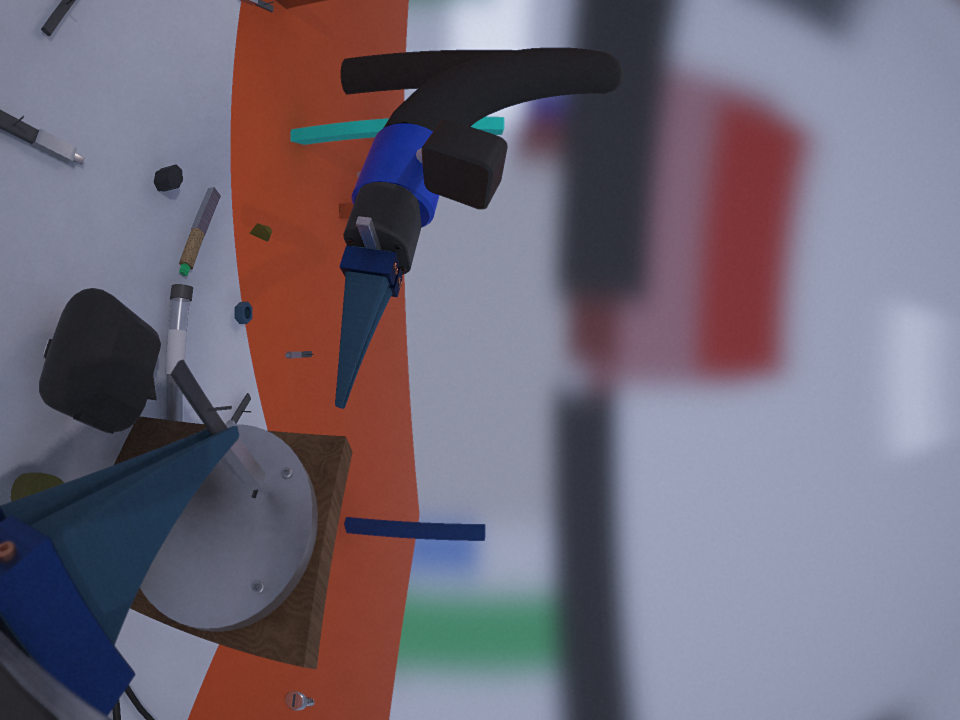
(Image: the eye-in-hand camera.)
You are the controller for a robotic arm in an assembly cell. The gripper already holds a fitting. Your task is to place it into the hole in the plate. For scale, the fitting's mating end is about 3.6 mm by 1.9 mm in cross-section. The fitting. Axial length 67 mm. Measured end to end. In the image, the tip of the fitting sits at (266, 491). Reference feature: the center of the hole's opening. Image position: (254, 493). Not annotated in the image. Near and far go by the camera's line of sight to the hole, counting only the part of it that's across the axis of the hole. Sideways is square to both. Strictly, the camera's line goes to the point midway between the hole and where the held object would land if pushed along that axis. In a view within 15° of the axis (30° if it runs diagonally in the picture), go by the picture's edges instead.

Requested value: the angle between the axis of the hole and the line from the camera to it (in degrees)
38°
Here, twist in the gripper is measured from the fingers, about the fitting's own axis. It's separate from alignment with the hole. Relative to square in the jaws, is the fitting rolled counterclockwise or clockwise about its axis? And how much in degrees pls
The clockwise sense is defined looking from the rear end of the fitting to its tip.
Can't tell exactly from this view: somewhere between 12° clockwise and 22° counterclockwise. A closer look or another angle would help.
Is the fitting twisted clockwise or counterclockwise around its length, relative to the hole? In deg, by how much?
Can't tell exactly from this view: probably between 14° clockwise and 20° counterclockwise. A closer look or another angle would help.
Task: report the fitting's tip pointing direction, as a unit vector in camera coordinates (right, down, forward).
[0.08, 0.76, 0.65]
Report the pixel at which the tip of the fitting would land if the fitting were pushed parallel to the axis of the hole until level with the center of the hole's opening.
(268, 493)
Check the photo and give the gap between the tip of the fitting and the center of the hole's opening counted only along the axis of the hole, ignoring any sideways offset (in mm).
2.2 mm
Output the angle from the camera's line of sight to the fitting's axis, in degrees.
44°
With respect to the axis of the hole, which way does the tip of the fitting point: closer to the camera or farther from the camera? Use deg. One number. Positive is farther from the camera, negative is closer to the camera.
-7
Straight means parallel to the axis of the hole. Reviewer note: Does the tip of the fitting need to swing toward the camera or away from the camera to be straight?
The tip needs to swing 7° away from the camera.
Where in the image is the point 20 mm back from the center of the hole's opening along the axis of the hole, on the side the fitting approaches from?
(233, 469)
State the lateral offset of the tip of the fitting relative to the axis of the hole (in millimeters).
6.8 mm
